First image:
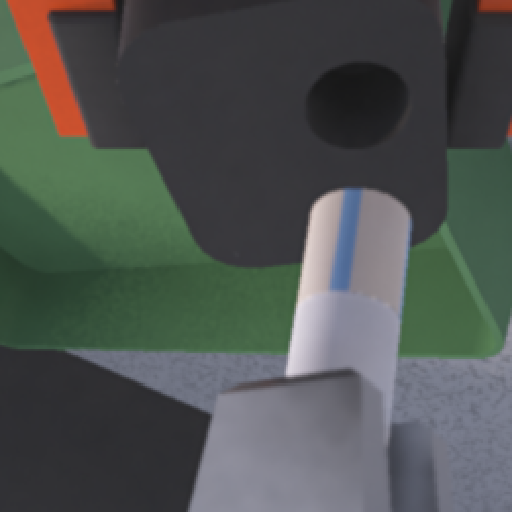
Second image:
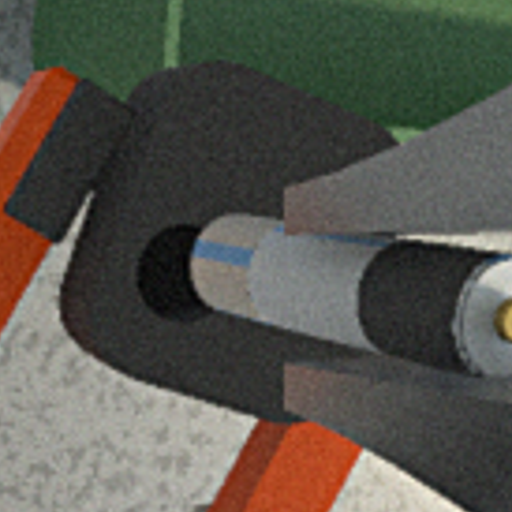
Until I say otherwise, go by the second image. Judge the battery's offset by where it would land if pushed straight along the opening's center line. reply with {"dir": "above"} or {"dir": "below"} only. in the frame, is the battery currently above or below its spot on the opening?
{"dir": "above"}
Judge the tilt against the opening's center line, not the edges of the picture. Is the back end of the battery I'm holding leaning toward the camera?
No.
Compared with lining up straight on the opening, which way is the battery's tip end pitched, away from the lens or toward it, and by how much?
Toward the lens, 9°
